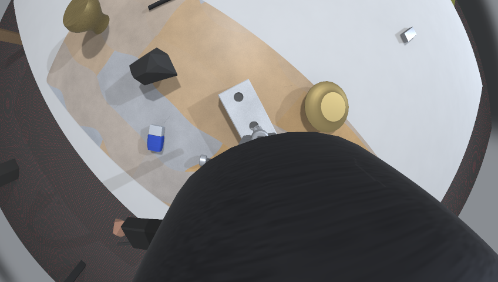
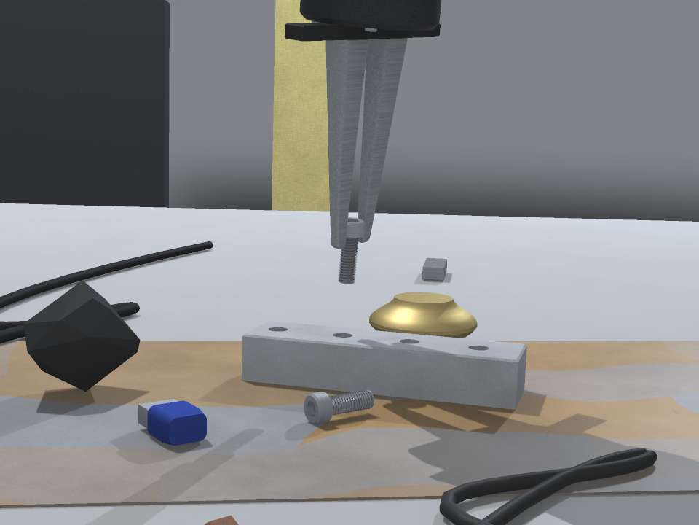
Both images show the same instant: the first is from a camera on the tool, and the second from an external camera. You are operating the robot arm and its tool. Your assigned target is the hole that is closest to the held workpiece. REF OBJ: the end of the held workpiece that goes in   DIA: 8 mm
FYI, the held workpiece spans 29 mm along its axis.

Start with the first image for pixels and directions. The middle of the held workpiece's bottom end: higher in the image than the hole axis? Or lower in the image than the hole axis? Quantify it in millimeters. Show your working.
Tip at (257, 129), hole at (253, 125)
Gap along the axis ≈ 25.1 mm
Pushed straight in, it lands at (254, 126)
Its miss has a component of 1.0 px down in the image
Scale that way ≈ 1.03 px/mm
Offset = 1.0 / 1.03 = 1.0 mm
Answer: Lower, 1.0 mm

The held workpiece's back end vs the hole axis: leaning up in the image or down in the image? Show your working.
Tip at (257, 129)
20 mm back along its center line: (259, 136)
If it were straight, that would be at (261, 133)
The difference has a component of 3.6 px down in the image
At about 1.37 px/mm, that's 3.6 / 1.37 = 2.6 mm
Its back end leans asin(2.6 / 20) = 7° that way, so its tip points up in the image
Answer: Down

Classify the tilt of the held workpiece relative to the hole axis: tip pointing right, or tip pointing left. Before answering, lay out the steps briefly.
Tip at (257, 129)
20 mm back along its center line: (259, 136)
If it were straight, that would be at (261, 133)
The difference has a component of 1.8 px left
At about 1.36 px/mm, that's 1.8 / 1.36 = 1.3 mm
Its back end leans asin(1.3 / 20) = 4° that way, so its tip points right
Answer: Right

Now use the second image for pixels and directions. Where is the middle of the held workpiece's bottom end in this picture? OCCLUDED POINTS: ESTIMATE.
(346, 281)

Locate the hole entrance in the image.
(342, 335)

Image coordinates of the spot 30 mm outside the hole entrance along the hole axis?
(344, 270)

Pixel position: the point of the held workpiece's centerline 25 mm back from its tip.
(350, 228)

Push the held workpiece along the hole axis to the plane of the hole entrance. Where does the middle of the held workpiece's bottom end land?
(344, 335)
